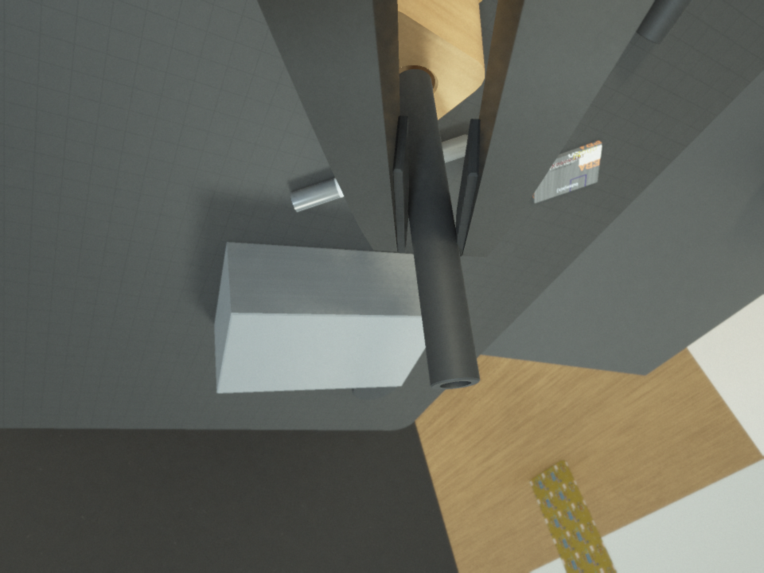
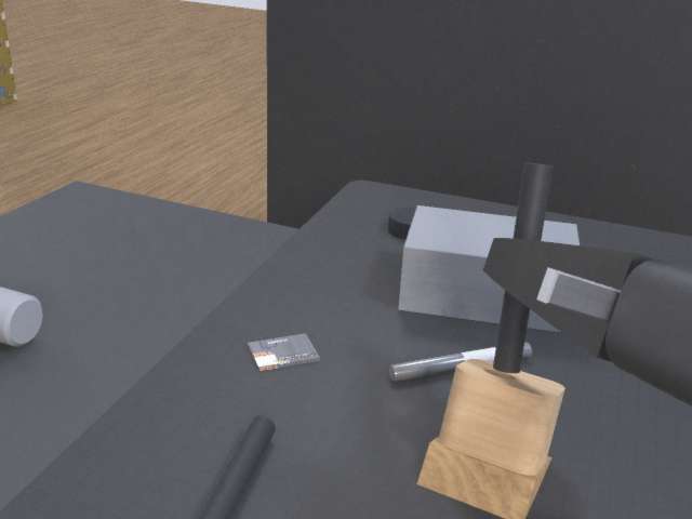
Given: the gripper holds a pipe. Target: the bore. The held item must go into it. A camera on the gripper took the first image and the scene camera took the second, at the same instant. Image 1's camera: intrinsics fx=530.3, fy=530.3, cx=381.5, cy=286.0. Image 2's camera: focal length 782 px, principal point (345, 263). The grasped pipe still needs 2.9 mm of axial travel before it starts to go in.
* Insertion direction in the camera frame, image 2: [-0.22, 0.97, 0.12]
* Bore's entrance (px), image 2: (500, 373)
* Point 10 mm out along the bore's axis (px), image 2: (506, 350)
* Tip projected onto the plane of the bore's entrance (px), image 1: (411, 76)
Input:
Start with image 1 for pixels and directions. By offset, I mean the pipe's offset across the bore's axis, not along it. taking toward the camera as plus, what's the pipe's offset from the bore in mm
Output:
+3.7 mm
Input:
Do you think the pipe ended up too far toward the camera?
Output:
Yes
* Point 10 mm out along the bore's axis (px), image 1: (412, 112)
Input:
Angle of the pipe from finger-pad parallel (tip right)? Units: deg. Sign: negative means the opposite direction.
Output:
-11
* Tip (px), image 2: (506, 369)
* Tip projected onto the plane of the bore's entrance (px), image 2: (504, 376)
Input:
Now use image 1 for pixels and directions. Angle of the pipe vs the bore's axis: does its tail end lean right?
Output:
Yes
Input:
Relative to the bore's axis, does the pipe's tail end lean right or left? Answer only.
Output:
Right
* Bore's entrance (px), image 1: (411, 85)
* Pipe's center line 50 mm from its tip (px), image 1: (434, 240)
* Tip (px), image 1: (411, 83)
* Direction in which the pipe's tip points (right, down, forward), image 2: [-0.12, 0.98, 0.14]
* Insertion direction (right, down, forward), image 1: [0.00, -0.93, 0.36]
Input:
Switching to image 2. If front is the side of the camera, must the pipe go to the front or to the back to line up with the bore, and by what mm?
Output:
To the back, 3.2 mm.
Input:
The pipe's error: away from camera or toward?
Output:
Toward the camera.
